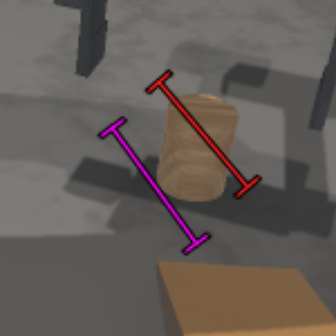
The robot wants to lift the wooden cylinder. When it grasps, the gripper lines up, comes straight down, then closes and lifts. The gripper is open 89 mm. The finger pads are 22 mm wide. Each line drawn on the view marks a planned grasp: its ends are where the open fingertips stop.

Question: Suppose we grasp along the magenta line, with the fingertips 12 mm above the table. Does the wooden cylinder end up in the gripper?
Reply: No.
